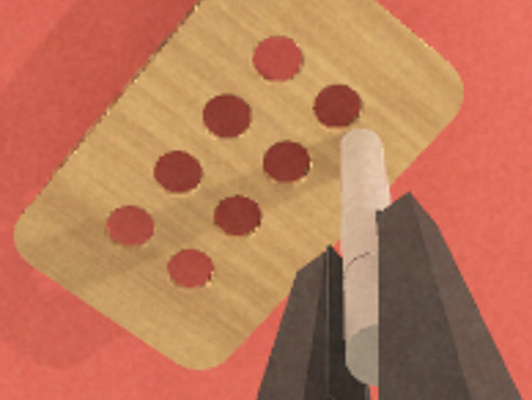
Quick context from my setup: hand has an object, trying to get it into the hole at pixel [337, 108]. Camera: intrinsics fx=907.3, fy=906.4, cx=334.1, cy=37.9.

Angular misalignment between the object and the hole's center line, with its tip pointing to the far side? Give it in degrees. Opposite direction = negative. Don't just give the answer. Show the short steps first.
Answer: Tip at [360, 147]
50 mm back along its center line: [372, 272]
If it were straight, that would be at [393, 286]
The difference has a component of 17.4 px to the near side
At about 6.26 px/mm, that's 17.4 / 6.26 = 2.8 mm
Its rear end leans asin(2.8 / 50) = 3° that way, so its tip points to the far side
Final answer: 3
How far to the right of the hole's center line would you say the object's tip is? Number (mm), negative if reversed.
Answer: 2.9
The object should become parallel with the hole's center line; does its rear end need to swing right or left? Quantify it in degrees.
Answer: 3° right
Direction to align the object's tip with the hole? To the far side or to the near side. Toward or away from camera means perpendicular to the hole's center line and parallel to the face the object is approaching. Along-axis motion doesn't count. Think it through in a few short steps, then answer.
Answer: Tip at [360, 147], hole at [337, 108]
Gap along the axis ≈ 0.4 mm
Pushed straight in, it lands at [360, 146]
Its miss has a component of 41.9 px to the far side
Scale that way ≈ 4.82 px/mm
Offset = 41.9 / 4.82 = 8.7 mm
Final answer: Near side
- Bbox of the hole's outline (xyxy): [313, 85, 361, 130]
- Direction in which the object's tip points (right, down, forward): [0.00, -0.24, 0.97]
